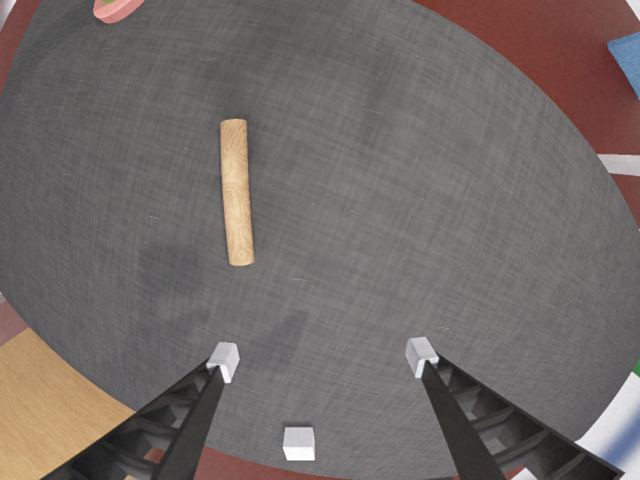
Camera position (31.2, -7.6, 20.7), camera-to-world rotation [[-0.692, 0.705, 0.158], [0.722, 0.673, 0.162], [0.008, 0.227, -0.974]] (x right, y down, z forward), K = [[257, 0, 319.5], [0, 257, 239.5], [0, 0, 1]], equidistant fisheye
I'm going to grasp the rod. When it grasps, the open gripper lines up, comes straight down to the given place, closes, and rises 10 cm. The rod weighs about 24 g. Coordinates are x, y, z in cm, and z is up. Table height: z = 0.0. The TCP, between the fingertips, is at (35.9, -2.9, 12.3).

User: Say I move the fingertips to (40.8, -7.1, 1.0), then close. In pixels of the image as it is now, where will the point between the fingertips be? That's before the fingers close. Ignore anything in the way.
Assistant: (242, 271)

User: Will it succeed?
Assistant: No

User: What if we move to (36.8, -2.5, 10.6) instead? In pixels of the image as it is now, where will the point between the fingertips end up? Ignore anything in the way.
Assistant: (314, 345)

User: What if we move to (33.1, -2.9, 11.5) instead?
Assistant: (370, 299)

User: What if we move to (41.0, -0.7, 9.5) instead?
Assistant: (288, 389)

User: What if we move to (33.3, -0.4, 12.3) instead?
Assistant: (408, 345)
